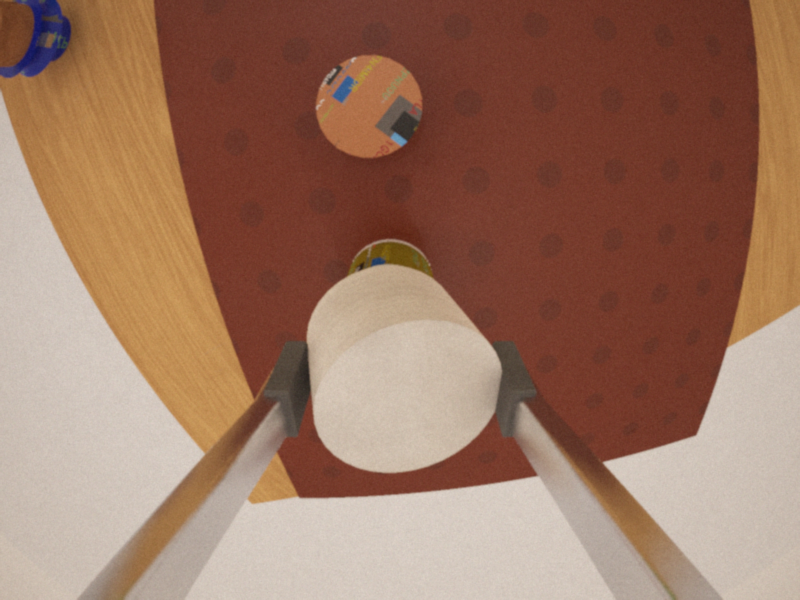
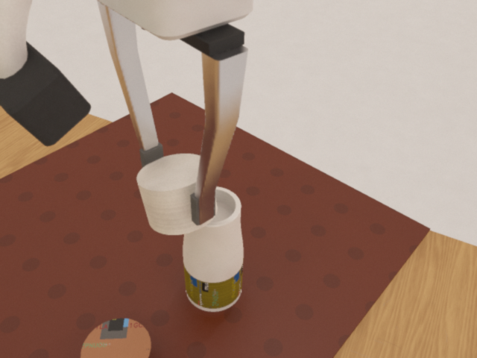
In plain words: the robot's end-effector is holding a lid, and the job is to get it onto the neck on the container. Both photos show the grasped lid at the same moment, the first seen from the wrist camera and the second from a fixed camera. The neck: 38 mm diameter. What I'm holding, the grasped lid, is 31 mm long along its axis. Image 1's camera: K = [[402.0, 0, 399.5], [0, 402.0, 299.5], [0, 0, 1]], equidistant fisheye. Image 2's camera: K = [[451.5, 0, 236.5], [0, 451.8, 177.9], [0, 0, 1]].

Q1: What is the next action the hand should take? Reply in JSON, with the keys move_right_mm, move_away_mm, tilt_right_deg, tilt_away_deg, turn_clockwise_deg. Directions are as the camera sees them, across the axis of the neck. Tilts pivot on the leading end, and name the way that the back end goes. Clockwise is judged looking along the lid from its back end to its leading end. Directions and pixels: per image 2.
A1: {"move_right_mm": 19.0, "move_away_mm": 12.9, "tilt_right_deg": 8, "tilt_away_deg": -11, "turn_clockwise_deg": 0}
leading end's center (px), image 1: (383,337)
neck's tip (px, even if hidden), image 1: (384,387)
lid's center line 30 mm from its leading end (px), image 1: (411,404)
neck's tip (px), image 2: (212,205)
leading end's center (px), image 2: (183,213)
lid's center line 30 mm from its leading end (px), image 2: (173,172)
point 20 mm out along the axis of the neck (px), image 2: (212,182)
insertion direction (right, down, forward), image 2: [-0.02, 0.75, 0.66]
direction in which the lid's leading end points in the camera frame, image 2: [0.13, 0.85, 0.51]
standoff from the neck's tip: 6.5 mm
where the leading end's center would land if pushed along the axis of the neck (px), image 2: (183,220)
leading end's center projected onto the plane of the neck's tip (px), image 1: (384,326)
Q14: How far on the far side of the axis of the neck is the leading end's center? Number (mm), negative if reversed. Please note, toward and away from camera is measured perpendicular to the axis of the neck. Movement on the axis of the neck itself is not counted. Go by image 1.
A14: -22.9
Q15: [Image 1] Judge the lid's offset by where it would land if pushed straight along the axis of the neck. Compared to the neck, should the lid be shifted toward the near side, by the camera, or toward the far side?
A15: Toward the far side, 22.9 mm.
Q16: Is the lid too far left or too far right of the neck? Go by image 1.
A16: left
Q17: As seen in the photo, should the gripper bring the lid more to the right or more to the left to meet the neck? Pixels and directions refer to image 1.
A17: It should bring it more to the right.
